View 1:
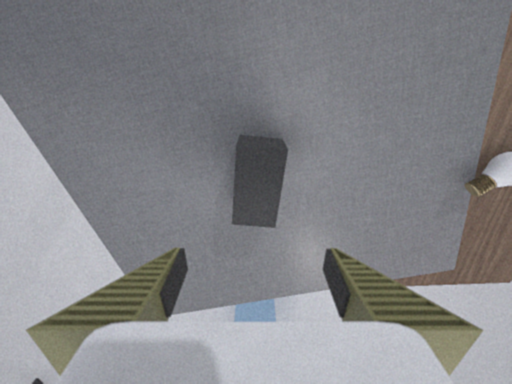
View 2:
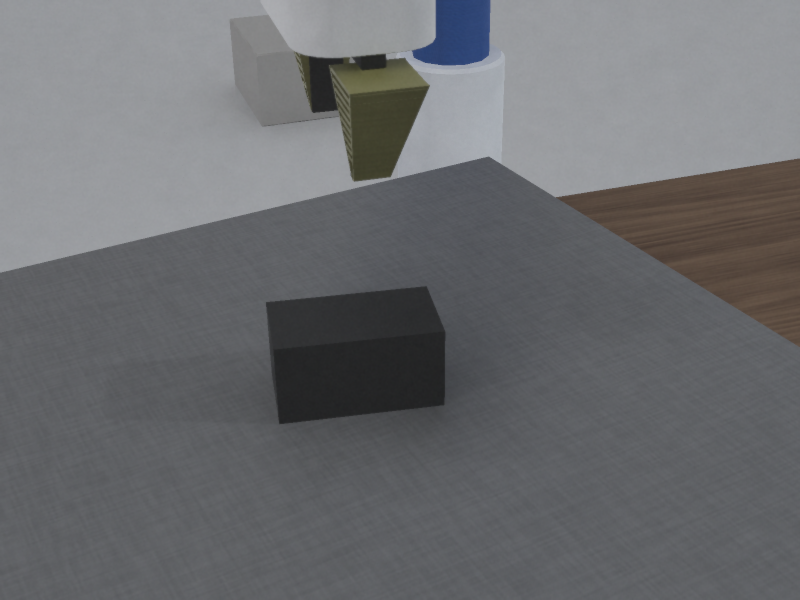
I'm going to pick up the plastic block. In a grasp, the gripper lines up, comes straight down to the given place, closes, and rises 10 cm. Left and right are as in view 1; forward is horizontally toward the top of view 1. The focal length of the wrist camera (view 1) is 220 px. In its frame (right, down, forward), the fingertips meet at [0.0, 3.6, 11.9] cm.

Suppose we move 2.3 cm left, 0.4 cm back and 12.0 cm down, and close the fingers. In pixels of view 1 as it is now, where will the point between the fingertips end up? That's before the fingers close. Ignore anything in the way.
[232, 178]

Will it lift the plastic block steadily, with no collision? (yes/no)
no
